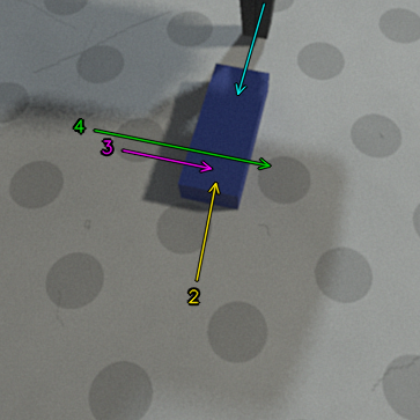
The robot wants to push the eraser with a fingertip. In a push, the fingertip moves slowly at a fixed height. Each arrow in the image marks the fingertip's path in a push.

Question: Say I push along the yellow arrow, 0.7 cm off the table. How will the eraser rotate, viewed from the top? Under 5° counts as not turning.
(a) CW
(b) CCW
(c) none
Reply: c
